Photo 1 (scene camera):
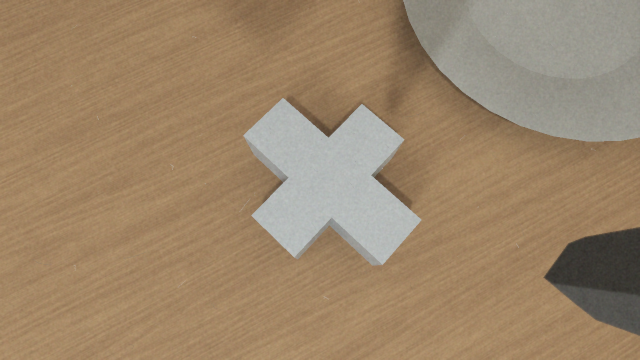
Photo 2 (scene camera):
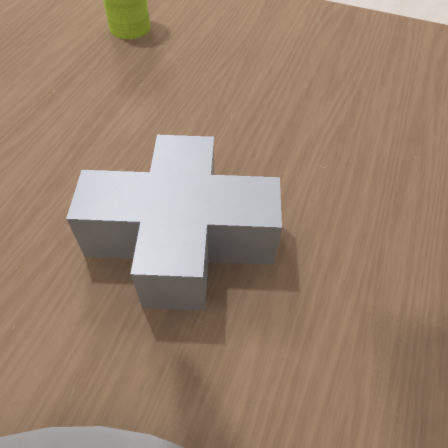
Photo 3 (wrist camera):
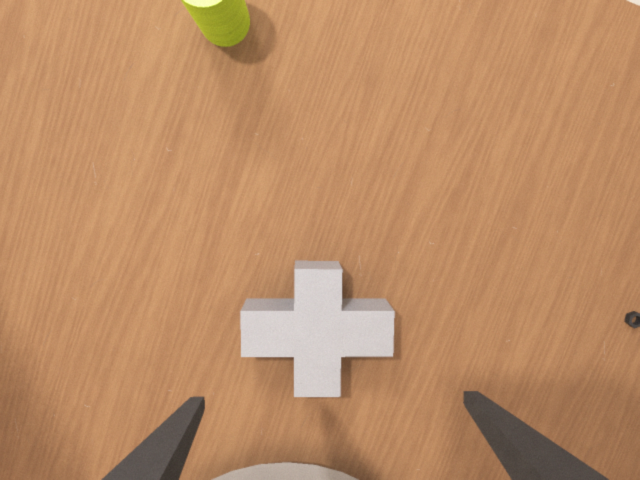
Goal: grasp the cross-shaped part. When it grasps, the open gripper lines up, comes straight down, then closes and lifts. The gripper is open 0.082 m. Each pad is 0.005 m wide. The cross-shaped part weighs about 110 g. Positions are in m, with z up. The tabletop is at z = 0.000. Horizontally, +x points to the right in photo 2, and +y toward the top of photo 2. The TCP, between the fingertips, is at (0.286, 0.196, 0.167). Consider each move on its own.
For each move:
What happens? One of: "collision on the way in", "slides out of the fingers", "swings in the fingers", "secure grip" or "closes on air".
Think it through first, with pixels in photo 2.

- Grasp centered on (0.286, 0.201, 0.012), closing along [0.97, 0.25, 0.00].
Open fingertips: (105, 195) and (262, 166)
Their height above the table: 0.012 m
Way in: a finger hits the cross-shaped part at (97, 173).
Answer: collision on the way in

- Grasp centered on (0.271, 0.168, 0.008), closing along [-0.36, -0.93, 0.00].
Open fingertips: (107, 311) and (186, 177)
Their height above the table: 0.008 m
Way in: a finger hits the cross-shaped part at (180, 145).
Answer: collision on the way in

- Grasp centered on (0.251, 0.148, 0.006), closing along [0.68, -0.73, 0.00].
Open fingertips: (57, 222) and (160, 341)
Their height above the table: 0.006 m
Way in: clear.
The fingers overlap it by 0.025 m from their tips.
They meet a corner or a slope.
That's too steep for friction to hold.
Answer: slides out of the fingers

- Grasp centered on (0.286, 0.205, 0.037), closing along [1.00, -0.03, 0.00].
Open fingertips: (96, 136) and (270, 140)
Their height above the table: 0.037 m
Way in: clear.
Between the pads: nothing. They close 0.006 m short of it.
Answer: closes on air

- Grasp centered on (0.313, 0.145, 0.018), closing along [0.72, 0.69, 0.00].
Open fingertips: (168, 333) and (304, 217)
Their height above the table: 0.018 m
Way in: clear.
The fingers overlap it by 0.013 m from their tips.
They meet a corner or a slope.
That's too steep for friction to hold.
Answer: slides out of the fingers

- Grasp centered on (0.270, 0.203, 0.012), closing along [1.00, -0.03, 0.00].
Open fingertips: (77, 174) and (235, 178)
Their height above the table: 0.012 m
Way in: clear.
The fingers overlap it by 0.019 m from their tips.
Width at the pads: 0.029 m
Once gripped, the pads press on it about 10° from head-on.
Weight: about 110 g
Center of mass: (179, 218), 0.029 m horizontally from the middle of where it's gripped
The pads can hold that.
Answer: secure grip
